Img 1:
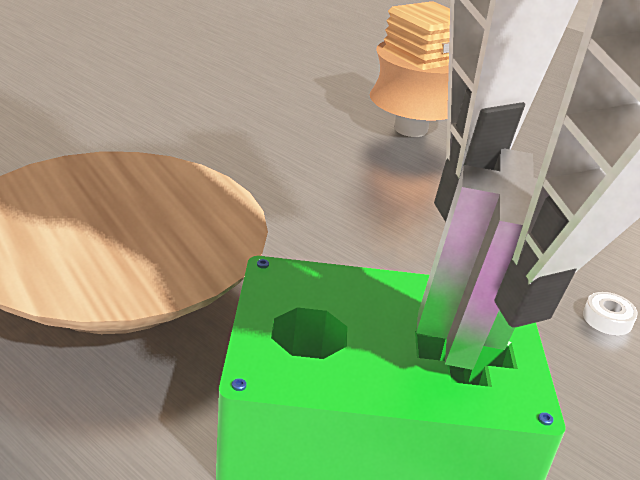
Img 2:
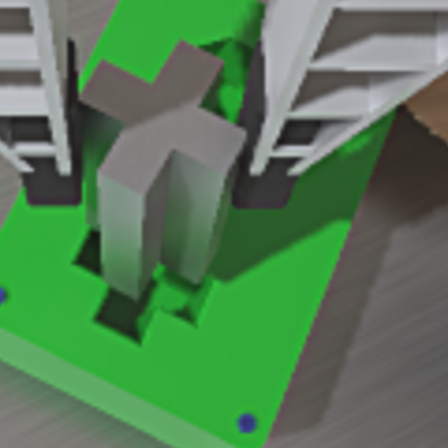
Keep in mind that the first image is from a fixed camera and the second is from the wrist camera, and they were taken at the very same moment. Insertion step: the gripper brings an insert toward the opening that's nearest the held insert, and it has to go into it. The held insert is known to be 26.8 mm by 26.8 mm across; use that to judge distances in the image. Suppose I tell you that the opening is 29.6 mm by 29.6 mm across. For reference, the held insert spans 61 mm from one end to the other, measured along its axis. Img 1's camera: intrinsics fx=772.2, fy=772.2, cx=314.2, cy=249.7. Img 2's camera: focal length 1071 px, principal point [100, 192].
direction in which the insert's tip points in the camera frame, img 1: [-0.09, 0.66, 0.74]

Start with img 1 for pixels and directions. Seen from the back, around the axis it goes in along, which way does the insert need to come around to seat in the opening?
Counterclockwise

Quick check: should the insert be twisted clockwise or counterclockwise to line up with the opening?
counterclockwise

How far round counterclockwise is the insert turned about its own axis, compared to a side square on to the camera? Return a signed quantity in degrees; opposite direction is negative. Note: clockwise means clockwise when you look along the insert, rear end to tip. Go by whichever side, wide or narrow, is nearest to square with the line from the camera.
+14
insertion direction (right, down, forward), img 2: [-0.21, 0.26, 0.94]
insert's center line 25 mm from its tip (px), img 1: [481, 278]
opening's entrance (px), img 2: [146, 270]
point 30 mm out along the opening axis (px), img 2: [185, 240]
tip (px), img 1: [460, 330]
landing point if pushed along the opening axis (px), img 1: [454, 355]
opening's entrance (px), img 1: [465, 349]
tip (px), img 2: [151, 237]
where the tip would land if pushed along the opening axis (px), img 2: [139, 248]

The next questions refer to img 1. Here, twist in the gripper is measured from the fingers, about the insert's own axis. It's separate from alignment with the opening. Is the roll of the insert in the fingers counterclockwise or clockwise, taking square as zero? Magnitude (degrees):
29 deg clockwise

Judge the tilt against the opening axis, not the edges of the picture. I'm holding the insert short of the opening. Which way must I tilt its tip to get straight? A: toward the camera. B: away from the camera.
A

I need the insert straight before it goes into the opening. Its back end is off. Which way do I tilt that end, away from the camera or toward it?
Away from the camera.

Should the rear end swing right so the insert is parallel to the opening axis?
no

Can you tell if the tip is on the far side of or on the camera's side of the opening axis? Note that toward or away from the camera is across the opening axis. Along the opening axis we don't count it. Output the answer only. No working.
camera's side

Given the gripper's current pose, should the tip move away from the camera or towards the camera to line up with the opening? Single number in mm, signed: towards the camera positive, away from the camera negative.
-4
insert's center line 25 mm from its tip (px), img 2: [155, 195]

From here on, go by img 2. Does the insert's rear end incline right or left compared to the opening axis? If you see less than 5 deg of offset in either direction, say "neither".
left

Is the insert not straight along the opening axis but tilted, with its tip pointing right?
yes
